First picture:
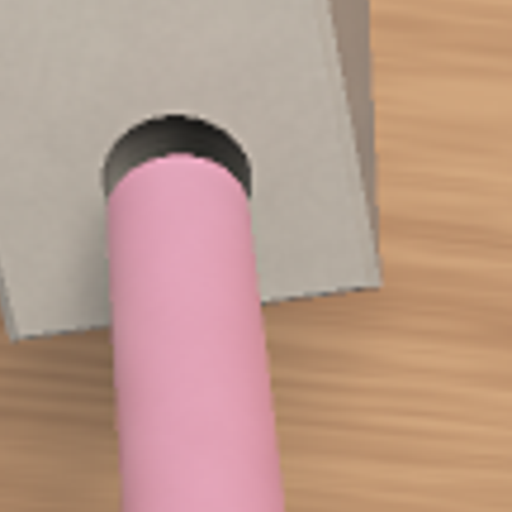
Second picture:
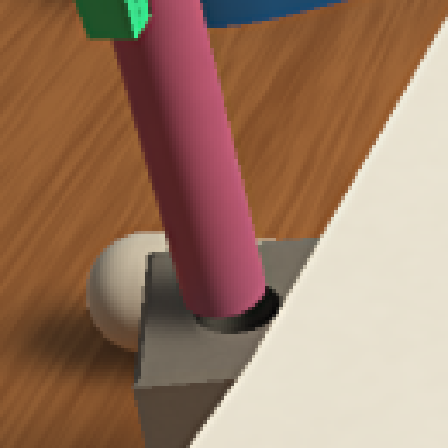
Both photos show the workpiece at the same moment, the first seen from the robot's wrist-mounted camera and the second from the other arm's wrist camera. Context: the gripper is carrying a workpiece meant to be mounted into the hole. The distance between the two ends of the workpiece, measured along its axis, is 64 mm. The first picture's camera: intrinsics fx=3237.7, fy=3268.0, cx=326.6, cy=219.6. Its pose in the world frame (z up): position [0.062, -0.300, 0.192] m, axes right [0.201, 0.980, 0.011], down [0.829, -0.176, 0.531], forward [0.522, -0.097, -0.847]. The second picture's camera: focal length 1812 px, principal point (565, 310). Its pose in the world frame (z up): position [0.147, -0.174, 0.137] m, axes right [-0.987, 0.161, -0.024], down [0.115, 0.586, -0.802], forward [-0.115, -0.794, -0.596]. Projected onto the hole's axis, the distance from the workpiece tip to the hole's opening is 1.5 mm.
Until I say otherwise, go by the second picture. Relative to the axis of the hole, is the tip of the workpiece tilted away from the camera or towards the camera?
away

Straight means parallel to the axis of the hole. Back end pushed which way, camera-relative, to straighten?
Away from the camera.

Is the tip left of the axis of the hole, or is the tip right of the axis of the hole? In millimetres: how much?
left, 1 mm

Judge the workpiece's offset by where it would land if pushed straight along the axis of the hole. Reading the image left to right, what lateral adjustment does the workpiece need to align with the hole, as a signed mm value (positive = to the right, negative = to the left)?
+1 mm

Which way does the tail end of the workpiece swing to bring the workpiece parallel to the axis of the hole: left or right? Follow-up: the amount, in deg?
right, 3.7°

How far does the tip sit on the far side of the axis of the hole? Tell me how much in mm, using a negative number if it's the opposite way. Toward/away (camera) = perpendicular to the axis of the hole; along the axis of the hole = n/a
0
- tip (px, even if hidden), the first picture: (177, 209)
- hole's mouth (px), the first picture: (177, 180)
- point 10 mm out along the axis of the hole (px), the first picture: (172, 273)
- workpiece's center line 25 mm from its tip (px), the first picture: (200, 478)
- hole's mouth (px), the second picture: (238, 307)
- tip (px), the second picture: (225, 295)
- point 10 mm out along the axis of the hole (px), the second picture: (224, 226)
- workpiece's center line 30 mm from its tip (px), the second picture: (162, 45)
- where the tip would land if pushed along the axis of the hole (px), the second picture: (227, 307)
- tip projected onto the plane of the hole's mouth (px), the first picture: (177, 195)
